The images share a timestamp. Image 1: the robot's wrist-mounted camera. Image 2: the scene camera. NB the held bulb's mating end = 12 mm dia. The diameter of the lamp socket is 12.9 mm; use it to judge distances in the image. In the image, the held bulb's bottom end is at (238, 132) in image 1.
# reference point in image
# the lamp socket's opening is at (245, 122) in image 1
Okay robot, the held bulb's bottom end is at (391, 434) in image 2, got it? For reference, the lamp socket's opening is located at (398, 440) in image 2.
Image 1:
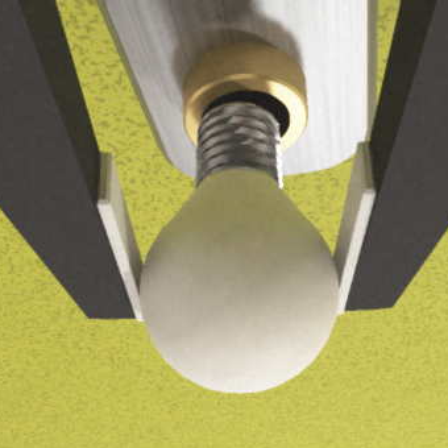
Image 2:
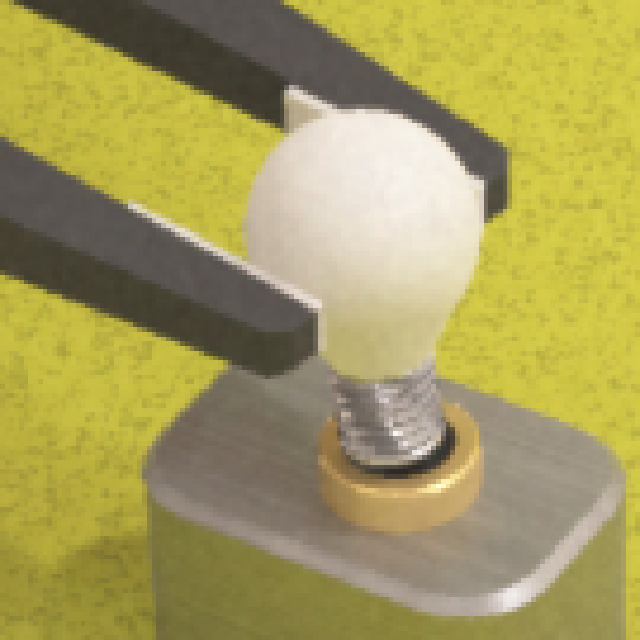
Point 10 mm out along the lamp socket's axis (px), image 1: (248, 182)
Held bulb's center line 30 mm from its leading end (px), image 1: (239, 316)
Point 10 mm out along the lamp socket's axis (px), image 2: (395, 368)
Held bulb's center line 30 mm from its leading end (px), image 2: (358, 206)
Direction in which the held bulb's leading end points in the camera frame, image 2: [0.10, 0.67, 0.73]
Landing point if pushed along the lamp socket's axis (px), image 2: (392, 445)
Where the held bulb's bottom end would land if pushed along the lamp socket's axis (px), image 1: (238, 123)
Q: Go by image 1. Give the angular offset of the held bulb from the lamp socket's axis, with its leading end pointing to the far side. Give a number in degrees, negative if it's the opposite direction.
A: 5
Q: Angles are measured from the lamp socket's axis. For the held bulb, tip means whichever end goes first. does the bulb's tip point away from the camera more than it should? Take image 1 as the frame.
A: yes
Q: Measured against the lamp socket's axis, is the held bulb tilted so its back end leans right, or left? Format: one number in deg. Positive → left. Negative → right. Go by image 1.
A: 1
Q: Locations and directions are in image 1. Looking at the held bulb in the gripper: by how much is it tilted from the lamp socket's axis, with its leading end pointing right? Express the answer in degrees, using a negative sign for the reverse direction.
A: 1
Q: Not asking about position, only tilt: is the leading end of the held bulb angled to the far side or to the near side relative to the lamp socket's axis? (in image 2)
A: Near side
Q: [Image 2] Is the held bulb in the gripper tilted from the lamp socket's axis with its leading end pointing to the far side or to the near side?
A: Near side
